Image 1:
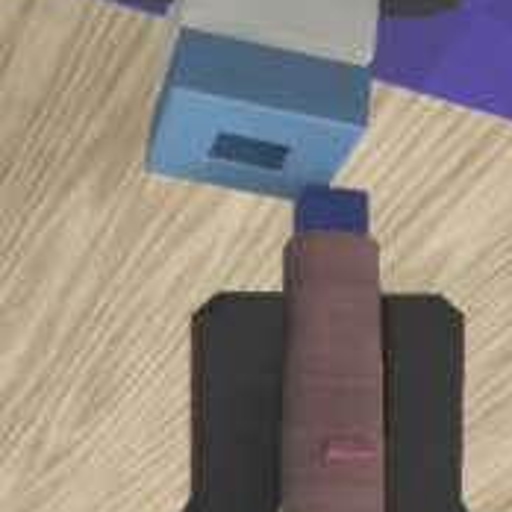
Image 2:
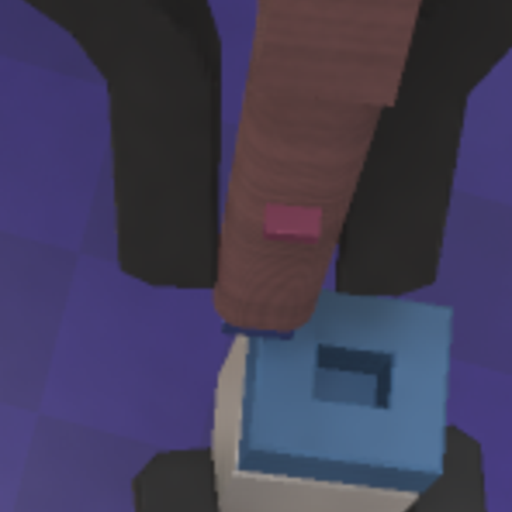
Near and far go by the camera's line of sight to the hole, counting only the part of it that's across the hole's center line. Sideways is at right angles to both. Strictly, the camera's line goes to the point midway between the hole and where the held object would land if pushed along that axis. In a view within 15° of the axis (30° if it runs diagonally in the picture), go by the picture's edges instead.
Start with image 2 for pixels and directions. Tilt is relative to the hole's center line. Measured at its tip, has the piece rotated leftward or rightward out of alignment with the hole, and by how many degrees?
Rightward, 4.7°

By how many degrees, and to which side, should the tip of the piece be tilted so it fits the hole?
4.7° to the left

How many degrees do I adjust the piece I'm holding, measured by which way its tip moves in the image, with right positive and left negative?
-4.7°

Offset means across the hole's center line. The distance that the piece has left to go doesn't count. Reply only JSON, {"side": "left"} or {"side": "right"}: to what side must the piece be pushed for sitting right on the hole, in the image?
{"side": "right"}

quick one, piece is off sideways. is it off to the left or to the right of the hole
to the left

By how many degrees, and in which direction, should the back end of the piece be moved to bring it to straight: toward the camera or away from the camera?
2.7°, away from the camera
